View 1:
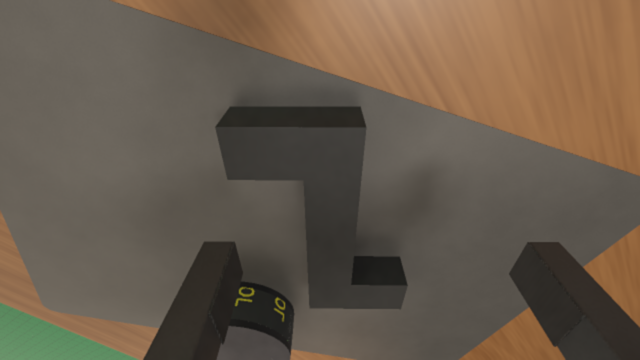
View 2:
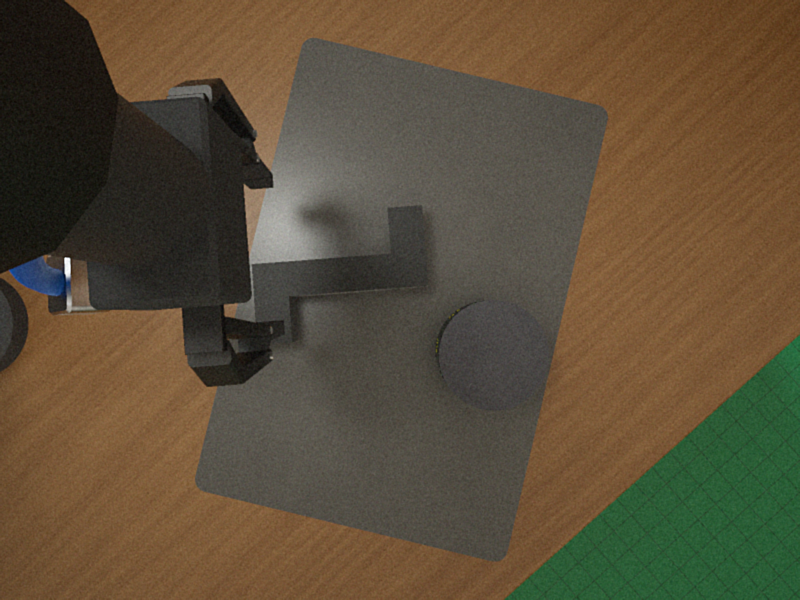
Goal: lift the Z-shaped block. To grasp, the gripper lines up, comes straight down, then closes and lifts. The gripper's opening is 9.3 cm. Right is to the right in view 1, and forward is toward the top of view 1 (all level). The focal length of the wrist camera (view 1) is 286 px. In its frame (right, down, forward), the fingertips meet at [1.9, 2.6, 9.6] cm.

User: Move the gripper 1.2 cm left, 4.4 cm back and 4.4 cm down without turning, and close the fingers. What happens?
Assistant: The fingers miss it, and close on air.
